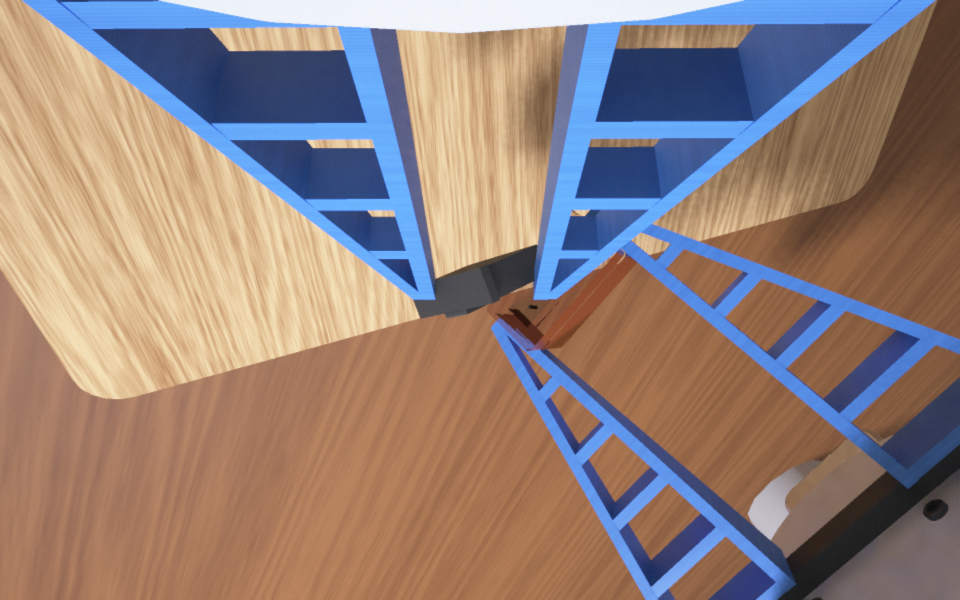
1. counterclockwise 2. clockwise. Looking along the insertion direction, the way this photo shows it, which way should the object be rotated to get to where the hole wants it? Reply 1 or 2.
1
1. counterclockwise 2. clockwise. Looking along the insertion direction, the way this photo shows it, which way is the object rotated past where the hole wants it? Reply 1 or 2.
2
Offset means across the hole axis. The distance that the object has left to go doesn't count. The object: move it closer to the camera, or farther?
Closer
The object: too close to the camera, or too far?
Too far
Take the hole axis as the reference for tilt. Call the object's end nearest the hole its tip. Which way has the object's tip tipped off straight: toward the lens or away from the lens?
Toward the lens, by 19°.
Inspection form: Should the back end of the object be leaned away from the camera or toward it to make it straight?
The back end should be leaned 19° toward the camera.
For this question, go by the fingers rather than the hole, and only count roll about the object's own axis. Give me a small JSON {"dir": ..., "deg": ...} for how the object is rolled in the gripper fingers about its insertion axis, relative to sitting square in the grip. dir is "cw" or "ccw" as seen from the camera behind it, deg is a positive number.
{"dir": "ccw", "deg": 29}
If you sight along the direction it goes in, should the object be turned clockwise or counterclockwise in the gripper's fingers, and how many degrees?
Clockwise, 29 degrees
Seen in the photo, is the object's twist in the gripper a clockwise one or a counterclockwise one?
It's a counterclockwise twist.
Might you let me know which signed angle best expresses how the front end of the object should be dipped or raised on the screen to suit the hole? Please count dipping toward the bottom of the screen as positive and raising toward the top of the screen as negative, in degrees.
+27°
